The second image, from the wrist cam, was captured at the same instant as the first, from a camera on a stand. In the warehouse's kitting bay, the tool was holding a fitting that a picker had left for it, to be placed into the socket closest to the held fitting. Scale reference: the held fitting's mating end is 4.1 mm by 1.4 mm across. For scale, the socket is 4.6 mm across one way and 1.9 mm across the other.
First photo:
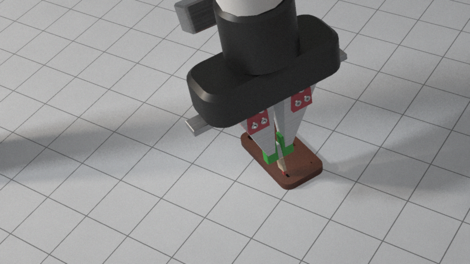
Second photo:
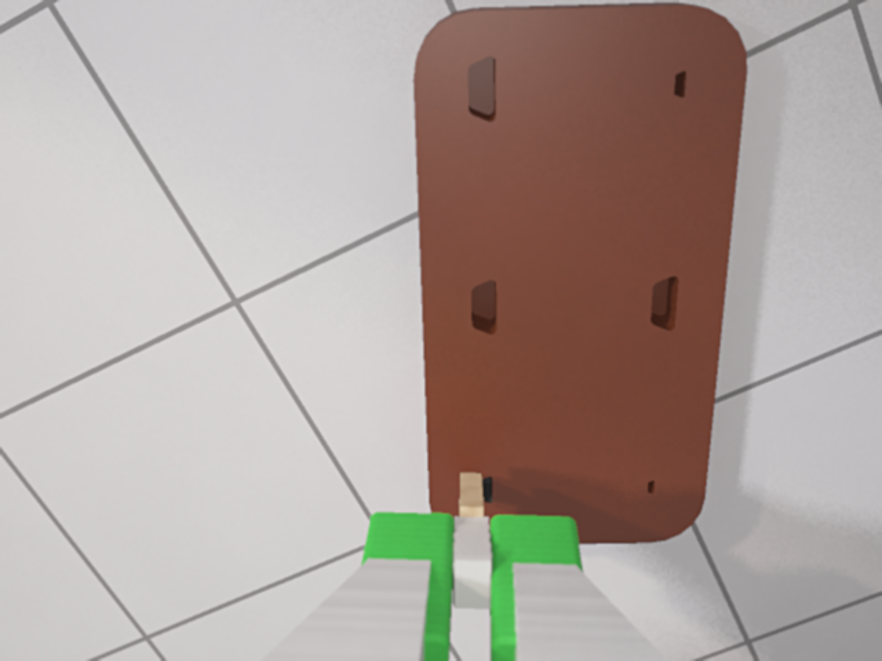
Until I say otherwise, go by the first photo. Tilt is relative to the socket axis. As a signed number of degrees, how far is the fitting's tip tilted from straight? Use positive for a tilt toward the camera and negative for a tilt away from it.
+11.3°
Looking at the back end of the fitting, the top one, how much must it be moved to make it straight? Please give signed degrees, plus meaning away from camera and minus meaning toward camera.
-11.3°
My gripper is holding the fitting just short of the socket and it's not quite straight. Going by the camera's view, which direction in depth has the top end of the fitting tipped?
Away from the camera
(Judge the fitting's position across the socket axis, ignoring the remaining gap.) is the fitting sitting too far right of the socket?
no
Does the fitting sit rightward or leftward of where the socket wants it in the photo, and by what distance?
Leftward, 2.7 mm
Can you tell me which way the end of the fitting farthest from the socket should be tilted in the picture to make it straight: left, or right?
Right
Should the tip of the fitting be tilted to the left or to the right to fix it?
The tip should be tilted to the left.
